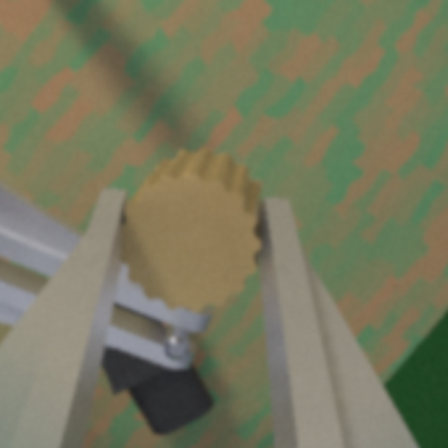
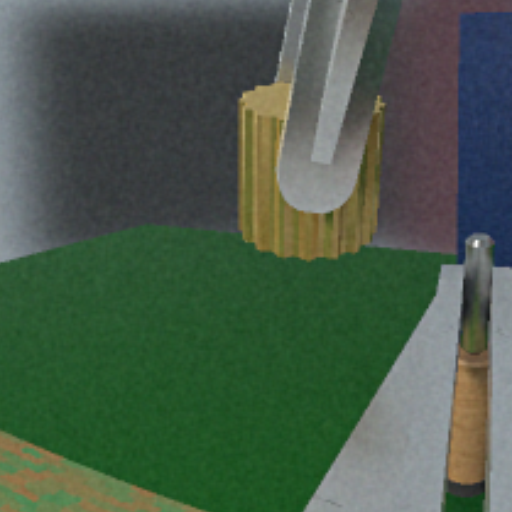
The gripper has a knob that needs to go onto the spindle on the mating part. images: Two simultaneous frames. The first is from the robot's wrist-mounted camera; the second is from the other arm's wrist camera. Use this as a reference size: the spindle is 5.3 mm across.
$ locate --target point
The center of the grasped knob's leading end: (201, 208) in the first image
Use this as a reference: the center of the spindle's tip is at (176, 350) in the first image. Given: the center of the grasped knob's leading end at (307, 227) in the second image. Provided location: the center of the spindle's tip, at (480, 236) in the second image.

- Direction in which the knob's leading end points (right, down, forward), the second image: [-0.10, 0.89, 0.45]
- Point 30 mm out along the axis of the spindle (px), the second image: (488, 75)
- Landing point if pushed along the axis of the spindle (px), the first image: (201, 205)
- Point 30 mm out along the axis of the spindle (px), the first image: (170, 414)
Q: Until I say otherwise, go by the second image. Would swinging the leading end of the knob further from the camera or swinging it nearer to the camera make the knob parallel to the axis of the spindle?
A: Nearer
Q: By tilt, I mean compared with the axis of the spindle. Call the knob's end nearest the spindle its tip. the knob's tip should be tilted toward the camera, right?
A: yes
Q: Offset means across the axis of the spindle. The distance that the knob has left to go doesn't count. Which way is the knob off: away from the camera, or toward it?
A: toward
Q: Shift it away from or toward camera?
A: Away
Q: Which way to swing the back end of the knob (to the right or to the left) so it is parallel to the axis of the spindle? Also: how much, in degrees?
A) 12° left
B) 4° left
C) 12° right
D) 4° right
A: B
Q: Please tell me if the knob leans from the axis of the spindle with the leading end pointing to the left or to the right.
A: Left
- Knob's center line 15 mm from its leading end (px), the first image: (193, 230)
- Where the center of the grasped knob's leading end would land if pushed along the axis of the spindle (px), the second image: (308, 242)
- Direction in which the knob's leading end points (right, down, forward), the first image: [0.18, -0.18, 0.97]
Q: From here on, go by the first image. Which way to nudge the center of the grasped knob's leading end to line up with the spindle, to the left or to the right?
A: Left
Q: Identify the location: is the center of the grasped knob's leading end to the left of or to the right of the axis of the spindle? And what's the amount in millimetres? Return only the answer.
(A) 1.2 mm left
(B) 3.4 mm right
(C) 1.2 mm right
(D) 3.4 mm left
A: B
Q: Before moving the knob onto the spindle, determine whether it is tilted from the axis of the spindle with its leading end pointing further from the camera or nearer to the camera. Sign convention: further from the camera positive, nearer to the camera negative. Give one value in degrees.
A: -3
